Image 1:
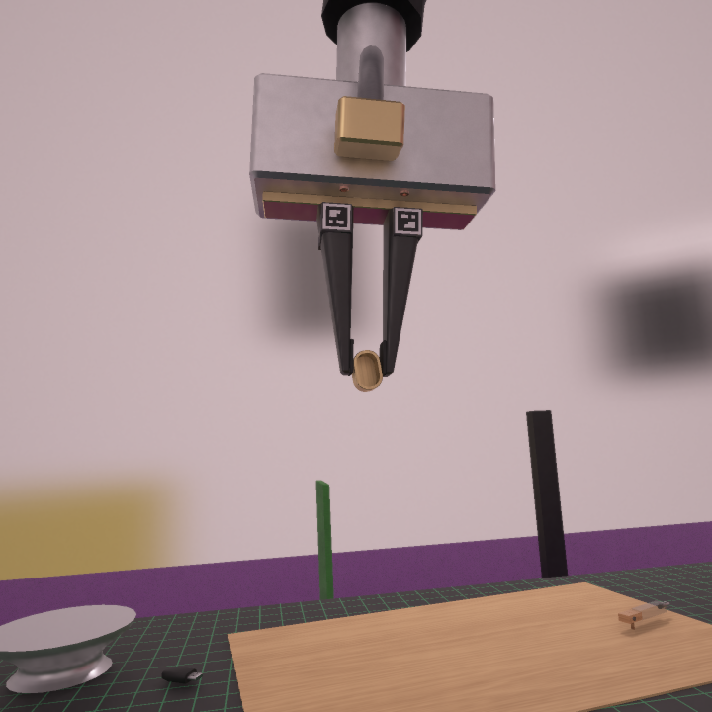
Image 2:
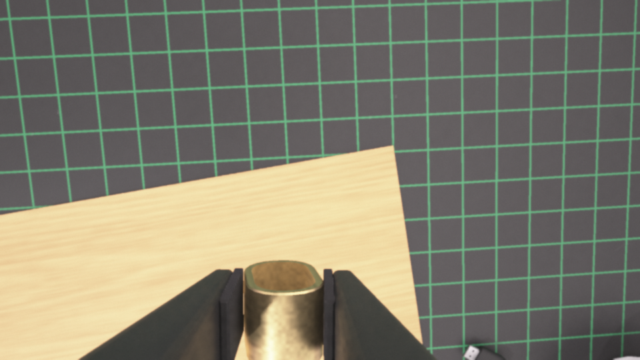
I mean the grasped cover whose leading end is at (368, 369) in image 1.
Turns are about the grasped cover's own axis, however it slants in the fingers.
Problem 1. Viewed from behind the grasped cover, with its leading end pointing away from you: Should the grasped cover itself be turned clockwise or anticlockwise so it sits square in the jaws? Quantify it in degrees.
Anticlockwise, 11°
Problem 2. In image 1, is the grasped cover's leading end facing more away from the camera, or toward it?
Toward
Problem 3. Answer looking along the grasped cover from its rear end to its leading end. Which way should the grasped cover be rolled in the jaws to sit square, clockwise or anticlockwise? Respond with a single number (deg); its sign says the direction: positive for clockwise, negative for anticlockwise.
-11
